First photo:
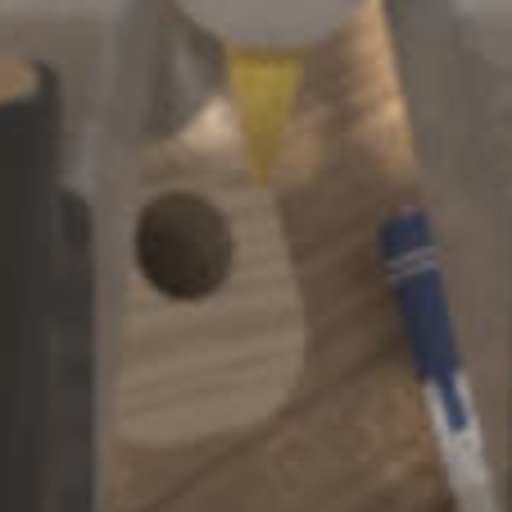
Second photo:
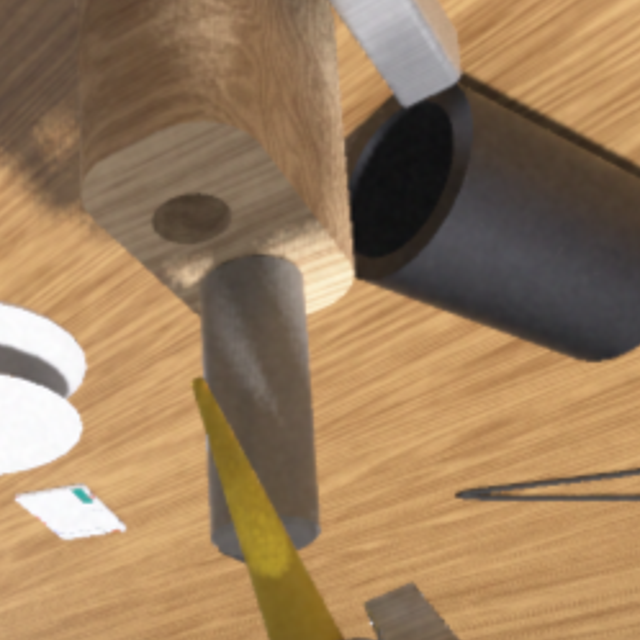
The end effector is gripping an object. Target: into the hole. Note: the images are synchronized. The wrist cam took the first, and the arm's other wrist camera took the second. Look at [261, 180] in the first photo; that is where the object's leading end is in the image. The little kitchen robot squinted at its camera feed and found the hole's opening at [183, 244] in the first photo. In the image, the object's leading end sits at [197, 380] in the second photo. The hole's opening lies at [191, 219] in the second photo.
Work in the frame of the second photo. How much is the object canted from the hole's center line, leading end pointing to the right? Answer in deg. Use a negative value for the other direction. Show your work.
Leading end at [197, 380]
30 mm back along its center line: [267, 549]
If it were straight, that would be at [205, 564]
The difference has a component of 62.7 px to the right
At about 6.74 px/mm, that's 62.7 / 6.74 = 9.3 mm
Its back end leans asin(9.3 / 30) = 18° that way, so its leading end points to the left
Answer: -18
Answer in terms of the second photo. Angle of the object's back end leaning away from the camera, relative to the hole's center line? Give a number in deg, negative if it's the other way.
-2
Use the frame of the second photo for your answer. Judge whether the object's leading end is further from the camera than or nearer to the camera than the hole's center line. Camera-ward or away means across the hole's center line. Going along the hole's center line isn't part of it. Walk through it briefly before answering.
The second photo: leading end at [197, 380], hole at [191, 219]
The first photo: leading end at [261, 180], hole at [183, 244]
Let g be the gap along the axis, d the offset away from the second photo's camera, and s the offset to the right in the second photo
s ≈ -0.3 mm
In the second photo it looks 22.9 mm out along the axis: 0.82 g + 0.58 d = 22.9
In the first photo it looks 10.3 mm out along the axis: 0.41 g + 0.79 d - 0.45 s = 10.3
Solving: g = 29.7 mm, d = -2.6 mm
Answer: Nearer
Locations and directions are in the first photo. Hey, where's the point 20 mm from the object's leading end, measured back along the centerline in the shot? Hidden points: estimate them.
[264, 97]
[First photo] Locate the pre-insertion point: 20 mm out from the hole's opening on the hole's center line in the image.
[234, 187]
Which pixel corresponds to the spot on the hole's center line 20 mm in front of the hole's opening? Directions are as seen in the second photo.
[196, 331]
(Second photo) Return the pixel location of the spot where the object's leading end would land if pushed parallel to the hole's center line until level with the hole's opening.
[189, 209]
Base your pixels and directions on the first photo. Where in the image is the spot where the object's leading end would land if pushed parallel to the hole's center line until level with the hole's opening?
[181, 267]
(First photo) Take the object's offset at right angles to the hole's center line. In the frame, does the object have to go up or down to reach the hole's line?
It has to go up in the frame.
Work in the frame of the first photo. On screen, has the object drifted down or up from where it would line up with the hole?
Down
